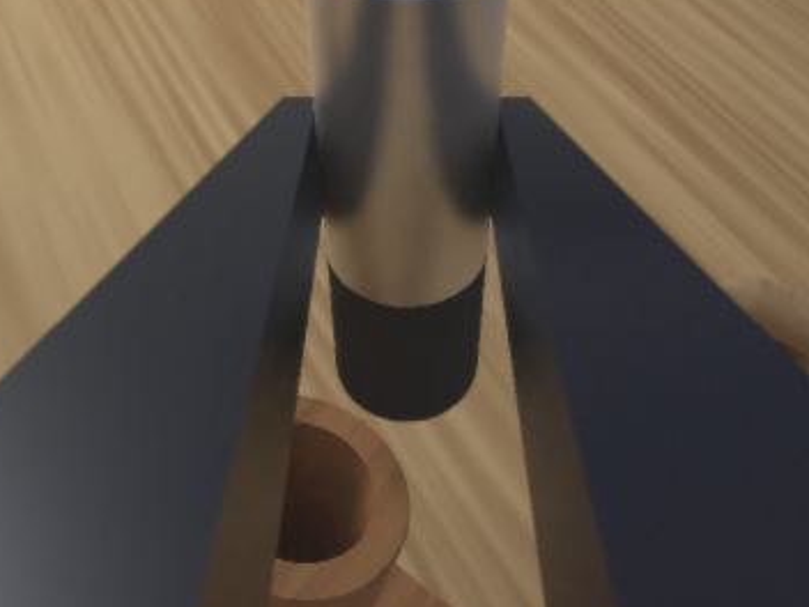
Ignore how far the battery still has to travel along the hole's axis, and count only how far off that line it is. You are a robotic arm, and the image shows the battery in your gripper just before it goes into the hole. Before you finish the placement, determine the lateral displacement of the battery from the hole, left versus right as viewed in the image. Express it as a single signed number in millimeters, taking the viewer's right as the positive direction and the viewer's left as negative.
+6.5 mm
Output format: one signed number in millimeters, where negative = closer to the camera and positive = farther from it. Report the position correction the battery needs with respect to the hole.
-17.6
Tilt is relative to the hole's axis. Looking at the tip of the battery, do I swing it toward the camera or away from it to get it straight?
Toward
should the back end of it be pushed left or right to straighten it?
right
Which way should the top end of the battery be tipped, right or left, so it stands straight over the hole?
It should be tipped right.
